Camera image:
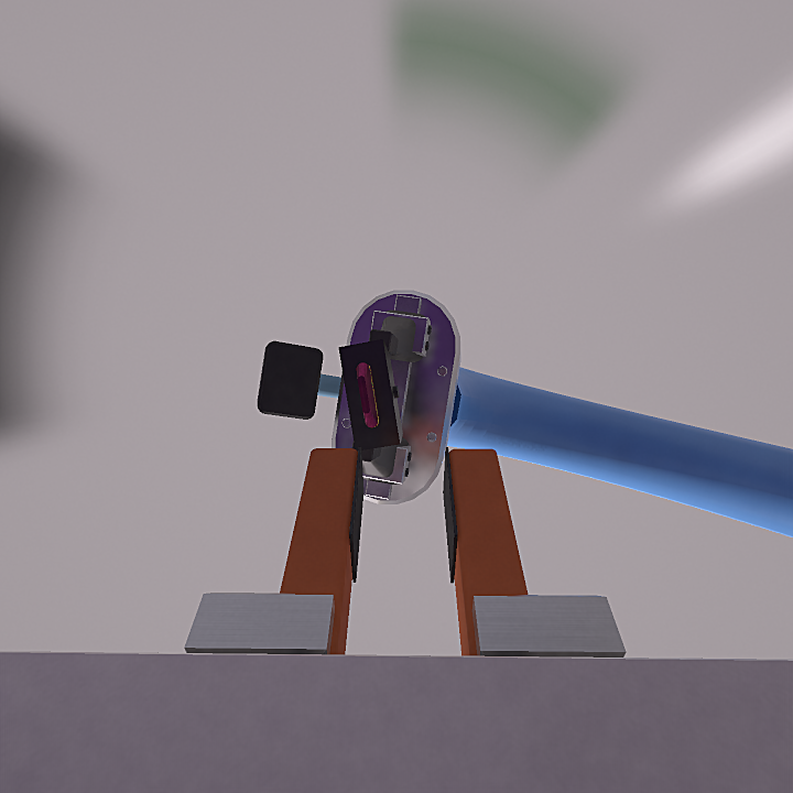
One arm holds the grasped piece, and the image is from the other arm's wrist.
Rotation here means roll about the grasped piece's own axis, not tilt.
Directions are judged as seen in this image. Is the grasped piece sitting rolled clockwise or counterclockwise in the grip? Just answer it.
counterclockwise
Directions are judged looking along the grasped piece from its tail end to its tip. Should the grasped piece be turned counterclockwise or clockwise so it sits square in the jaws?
counterclockwise
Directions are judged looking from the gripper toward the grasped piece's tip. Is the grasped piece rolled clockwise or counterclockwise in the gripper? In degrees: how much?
clockwise, 19°
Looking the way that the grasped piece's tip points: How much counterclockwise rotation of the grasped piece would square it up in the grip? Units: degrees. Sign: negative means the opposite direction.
19
